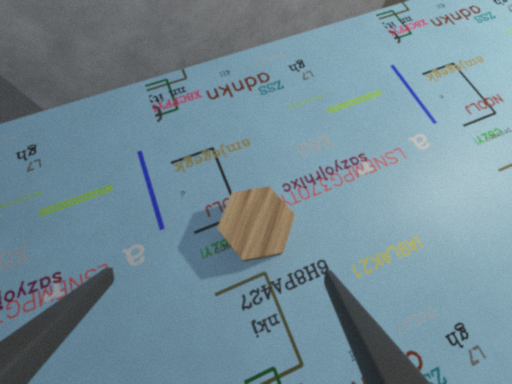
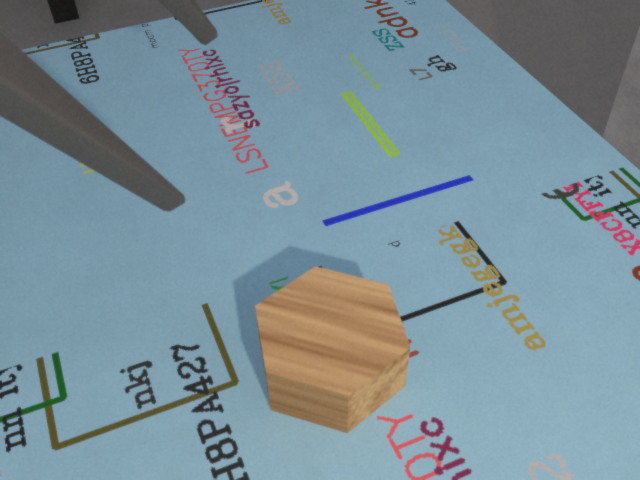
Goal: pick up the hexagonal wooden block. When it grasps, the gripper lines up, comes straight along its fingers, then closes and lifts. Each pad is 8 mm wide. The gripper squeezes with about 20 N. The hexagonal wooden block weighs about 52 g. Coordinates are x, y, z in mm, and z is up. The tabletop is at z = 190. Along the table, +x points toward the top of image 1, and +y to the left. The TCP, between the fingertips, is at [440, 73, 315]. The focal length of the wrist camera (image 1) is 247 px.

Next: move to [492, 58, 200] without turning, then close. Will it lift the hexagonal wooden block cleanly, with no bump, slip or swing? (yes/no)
yes
